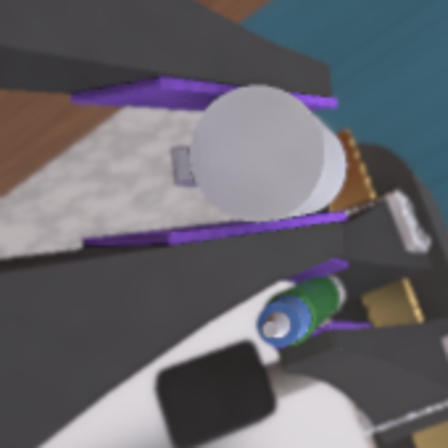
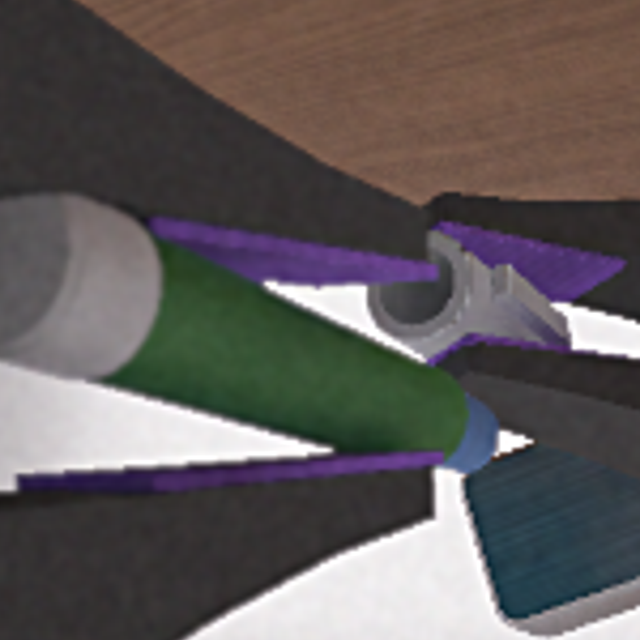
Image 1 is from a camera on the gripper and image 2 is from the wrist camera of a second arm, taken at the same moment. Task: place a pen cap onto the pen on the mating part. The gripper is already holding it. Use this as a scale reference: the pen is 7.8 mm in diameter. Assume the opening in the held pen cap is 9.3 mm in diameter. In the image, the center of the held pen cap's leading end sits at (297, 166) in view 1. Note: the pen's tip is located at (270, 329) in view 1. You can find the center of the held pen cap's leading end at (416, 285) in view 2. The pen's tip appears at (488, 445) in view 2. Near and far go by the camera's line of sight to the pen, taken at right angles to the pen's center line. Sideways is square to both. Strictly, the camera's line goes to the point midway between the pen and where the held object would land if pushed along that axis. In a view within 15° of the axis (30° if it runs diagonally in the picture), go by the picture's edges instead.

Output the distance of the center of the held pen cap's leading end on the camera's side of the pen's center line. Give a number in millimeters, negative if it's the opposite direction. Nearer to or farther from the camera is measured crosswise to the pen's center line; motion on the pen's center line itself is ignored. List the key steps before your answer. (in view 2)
Leading end at (416, 285), pen at (488, 445)
Gap along the axis ≈ 10.8 mm
Pushed straight on, it lands at (373, 259)
Its miss has a component of 186.5 px farther from the camera
Scale that way ≈ 8.83 px/mm
Offset = 186.5 / 8.83 = 21.1 mm
So: -21.1
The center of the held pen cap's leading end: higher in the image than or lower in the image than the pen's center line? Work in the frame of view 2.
higher
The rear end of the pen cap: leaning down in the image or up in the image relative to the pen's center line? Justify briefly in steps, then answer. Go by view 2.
Leading end at (416, 285)
20 mm back along its center line: (482, 332)
If it were straight, that would be at (483, 324)
The difference has a component of 7.1 px down in the image
At about 7.96 px/mm, that's 7.1 / 7.96 = 0.9 mm
Its rear end leans asin(0.9 / 20) = 3° that way, so its leading end points up in the image
So: down
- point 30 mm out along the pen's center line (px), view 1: (220, 363)
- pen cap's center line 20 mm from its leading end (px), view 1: (274, 159)
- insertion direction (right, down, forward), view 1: [0.09, 0.06, 0.99]
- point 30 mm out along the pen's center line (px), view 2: (582, 480)
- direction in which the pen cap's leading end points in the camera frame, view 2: [-0.41, -0.23, -0.89]
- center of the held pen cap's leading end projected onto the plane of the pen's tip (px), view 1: (308, 172)
